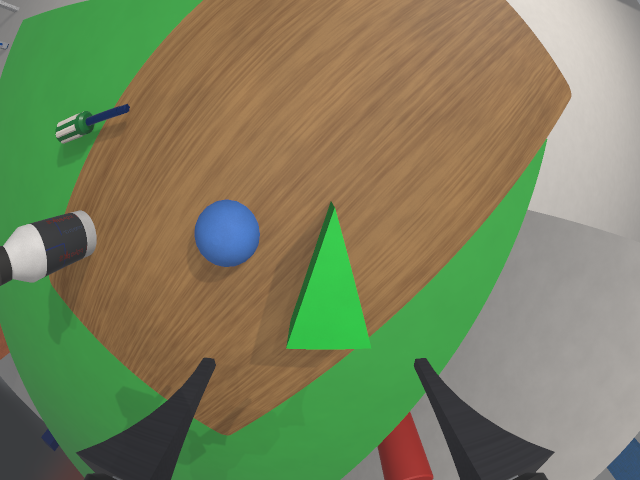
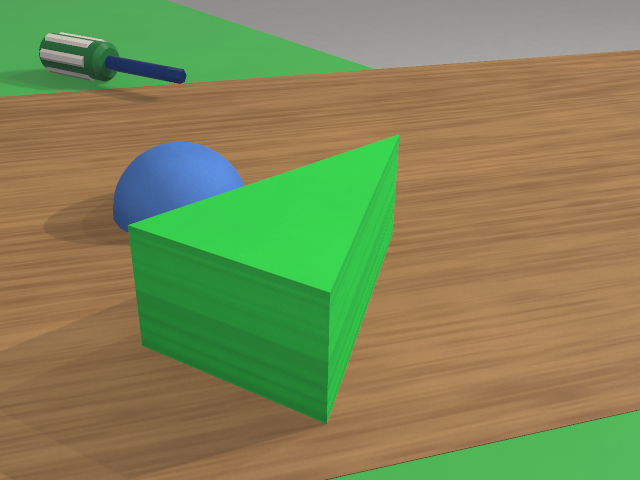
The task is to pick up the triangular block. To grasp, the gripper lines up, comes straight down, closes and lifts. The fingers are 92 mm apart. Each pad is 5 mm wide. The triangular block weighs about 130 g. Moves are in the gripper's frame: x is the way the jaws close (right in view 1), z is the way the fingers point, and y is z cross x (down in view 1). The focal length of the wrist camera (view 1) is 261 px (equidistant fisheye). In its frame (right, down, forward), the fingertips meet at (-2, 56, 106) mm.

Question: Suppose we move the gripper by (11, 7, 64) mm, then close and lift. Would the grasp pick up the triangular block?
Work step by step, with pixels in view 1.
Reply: Open fingertips: (262, 310) and (397, 309)
Their height above the table: 50 mm
Way in: clear.
Between the pads: nothing. They close 8 mm short of it.
Answer: No

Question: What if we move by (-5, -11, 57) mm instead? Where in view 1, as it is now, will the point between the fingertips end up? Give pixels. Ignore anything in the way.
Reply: (307, 292)

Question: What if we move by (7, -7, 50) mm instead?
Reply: (326, 301)

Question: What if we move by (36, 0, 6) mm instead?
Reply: (390, 356)
